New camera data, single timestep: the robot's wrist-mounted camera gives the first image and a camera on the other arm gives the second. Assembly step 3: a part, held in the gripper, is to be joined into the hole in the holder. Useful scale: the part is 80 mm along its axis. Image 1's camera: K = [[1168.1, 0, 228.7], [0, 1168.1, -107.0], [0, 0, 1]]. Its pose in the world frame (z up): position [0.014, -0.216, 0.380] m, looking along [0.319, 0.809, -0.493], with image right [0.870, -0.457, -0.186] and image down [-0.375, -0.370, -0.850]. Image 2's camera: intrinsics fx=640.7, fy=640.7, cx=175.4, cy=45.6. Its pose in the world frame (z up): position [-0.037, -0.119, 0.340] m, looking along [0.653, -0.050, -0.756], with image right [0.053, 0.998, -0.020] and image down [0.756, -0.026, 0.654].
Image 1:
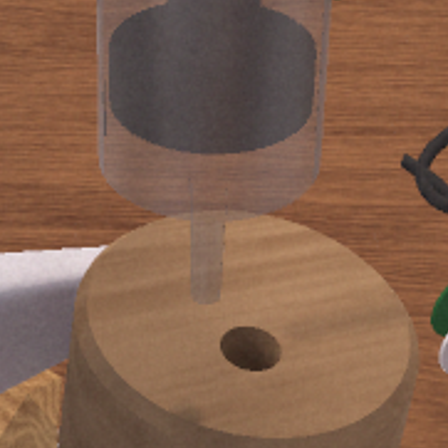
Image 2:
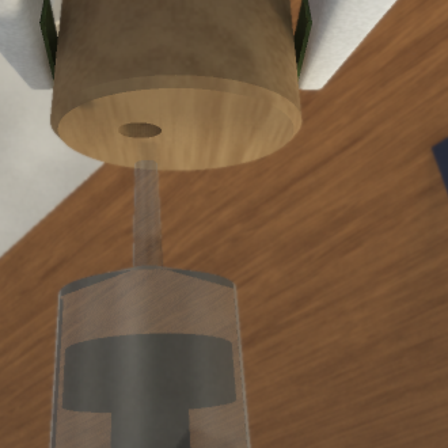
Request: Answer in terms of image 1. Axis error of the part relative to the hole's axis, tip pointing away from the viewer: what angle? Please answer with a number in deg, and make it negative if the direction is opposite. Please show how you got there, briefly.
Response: If it were straight, the part would be seen about 51° from end-on
It's seen about 50° from end-on
Its tail end leans 51 - 50 = 1° toward the viewer, so its tip points away from the viewer
So: 1
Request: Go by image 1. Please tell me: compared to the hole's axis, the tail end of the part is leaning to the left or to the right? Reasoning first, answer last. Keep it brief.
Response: Tip at (205, 294)
30 mm back along its center line: (212, 48)
If it were straight, that would be at (246, 50)
The difference has a component of 33.3 px to the left
At about 10.07 px/mm, that's 33.3 / 10.07 = 3.3 mm
Its tail end leans asin(3.3 / 30) = 6° that way, so its tip points to the right
So: left
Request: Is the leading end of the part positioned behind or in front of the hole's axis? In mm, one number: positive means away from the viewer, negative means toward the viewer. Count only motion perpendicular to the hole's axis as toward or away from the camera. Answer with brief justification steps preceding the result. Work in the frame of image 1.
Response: Image 1: tip at (205, 294), hole at (250, 348)
Image 2: tip at (146, 164), hole at (139, 130)
Let g be the gap along the axis, d the offset away from image 1's camera, and s the offset to the right in image 1
s ≈ -5.9 mm
In image 1 it looks 4.3 mm out along the axis: 0.76 g + 0.65 d + 0.02 s = 4.3
In image 2 it looks 1.1 mm across the axis (right is positive): 0.89 d - 0.46 s = 1.1
Solving: g = 7.4 mm, d = -1.8 mm
So: -1.8
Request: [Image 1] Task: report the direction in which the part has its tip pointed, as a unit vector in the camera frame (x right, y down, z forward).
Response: [-0.03, 0.93, 0.35]
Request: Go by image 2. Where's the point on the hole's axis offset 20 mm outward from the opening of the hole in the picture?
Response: (135, 262)
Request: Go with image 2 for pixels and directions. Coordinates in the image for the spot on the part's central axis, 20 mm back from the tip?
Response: (148, 310)
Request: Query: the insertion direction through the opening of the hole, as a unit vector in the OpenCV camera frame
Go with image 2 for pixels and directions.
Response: [0.00, -0.88, 0.47]
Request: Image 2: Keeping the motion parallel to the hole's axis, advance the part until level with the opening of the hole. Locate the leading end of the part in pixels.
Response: (147, 116)
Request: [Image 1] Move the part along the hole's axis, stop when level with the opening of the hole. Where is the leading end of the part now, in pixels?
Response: (196, 349)
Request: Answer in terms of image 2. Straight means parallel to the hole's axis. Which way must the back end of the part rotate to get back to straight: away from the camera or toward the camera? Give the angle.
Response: Away from the camera, 6°
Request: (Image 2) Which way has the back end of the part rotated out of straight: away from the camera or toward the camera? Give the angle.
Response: Toward the camera, 6°
